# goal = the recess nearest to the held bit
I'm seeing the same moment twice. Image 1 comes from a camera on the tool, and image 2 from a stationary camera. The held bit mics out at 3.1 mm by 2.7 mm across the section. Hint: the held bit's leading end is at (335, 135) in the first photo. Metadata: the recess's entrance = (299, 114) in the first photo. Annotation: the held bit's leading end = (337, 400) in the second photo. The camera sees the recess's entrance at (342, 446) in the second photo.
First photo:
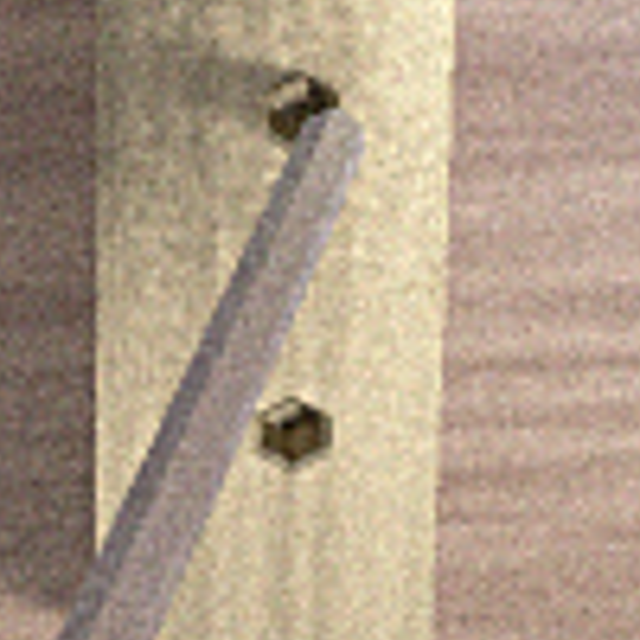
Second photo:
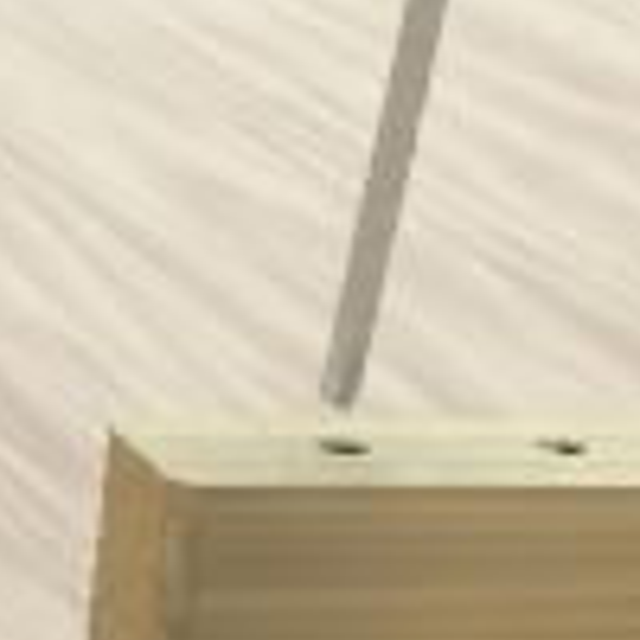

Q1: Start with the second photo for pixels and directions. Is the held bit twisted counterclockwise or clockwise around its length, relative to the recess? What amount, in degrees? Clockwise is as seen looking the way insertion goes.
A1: 0.0°
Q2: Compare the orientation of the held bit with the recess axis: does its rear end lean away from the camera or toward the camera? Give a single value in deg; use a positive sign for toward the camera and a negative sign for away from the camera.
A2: 11.2
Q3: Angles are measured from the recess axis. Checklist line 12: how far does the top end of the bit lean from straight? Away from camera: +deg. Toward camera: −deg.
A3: -11.2°
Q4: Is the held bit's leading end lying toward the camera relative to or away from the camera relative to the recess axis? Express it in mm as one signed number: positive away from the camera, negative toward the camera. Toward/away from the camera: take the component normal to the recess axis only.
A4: 1.4
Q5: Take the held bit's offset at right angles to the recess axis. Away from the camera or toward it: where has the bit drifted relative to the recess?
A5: Away from it
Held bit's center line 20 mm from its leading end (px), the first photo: (250, 325)
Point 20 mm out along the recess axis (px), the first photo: (314, 301)
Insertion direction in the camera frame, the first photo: [-0.01, -0.26, 0.96]
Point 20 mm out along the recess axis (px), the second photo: (378, 165)
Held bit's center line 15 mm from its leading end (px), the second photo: (381, 206)
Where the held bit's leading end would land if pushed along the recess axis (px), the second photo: (332, 439)
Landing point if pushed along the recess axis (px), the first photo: (332, 111)
